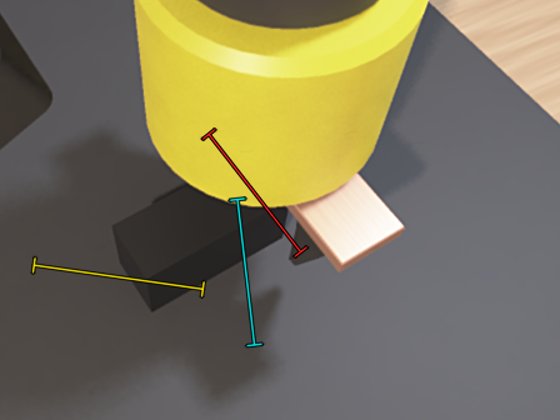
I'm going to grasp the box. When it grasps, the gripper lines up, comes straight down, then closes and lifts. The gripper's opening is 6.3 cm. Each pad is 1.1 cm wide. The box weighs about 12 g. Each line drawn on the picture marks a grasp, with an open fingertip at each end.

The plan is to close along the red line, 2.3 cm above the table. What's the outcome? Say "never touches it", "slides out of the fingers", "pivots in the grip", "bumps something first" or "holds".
holds
